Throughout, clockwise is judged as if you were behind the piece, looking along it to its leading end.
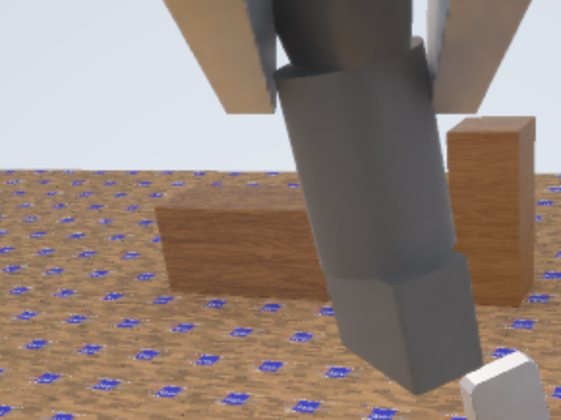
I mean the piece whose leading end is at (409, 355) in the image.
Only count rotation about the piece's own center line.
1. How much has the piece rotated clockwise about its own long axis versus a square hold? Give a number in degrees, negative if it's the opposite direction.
-27
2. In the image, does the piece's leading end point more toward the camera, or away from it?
Away
